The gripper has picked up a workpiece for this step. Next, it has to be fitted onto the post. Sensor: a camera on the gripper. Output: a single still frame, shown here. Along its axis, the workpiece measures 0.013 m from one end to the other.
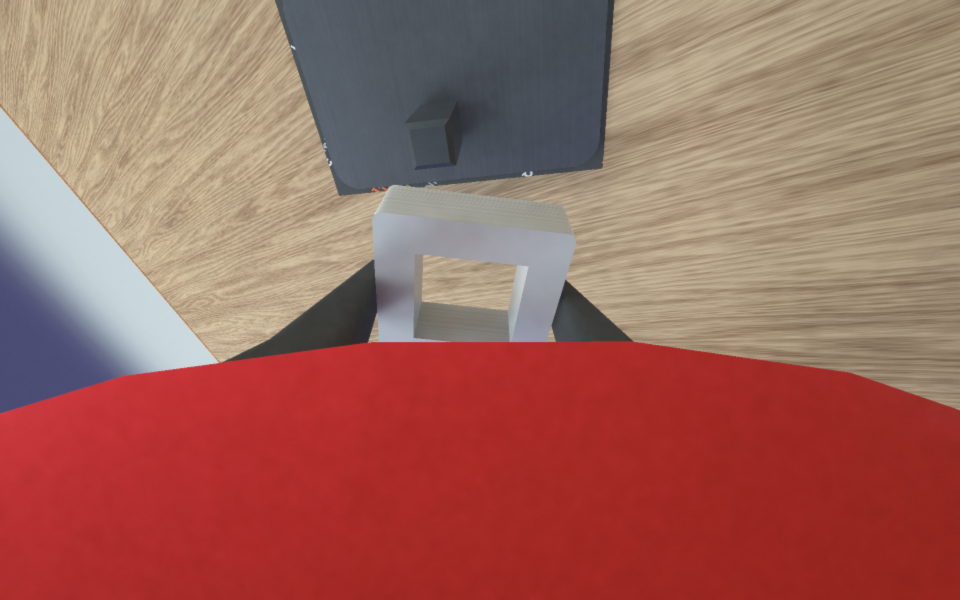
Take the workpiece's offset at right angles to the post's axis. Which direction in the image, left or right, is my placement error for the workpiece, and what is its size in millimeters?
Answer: Right, 19.6 mm

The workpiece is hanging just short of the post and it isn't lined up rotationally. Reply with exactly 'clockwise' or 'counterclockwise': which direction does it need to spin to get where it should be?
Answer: counterclockwise

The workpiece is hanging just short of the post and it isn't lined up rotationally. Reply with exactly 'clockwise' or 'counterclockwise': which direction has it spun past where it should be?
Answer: clockwise

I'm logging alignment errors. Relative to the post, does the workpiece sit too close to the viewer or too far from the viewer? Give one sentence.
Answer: It sits too far from the viewer.
